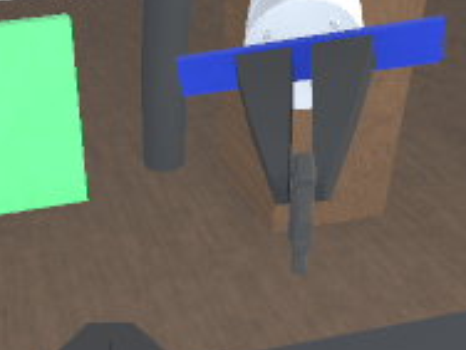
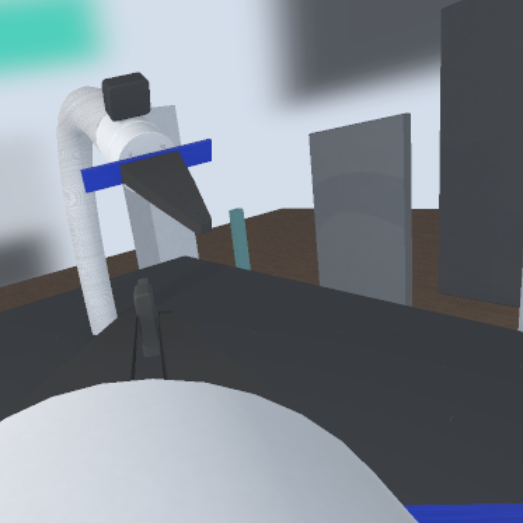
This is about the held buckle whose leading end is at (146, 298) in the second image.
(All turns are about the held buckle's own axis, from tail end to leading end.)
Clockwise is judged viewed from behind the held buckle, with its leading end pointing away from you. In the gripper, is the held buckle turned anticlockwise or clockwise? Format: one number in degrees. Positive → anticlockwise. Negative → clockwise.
9.0
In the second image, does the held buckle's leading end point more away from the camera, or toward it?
away
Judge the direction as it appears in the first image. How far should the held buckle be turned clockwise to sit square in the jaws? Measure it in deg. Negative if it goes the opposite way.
-9.0
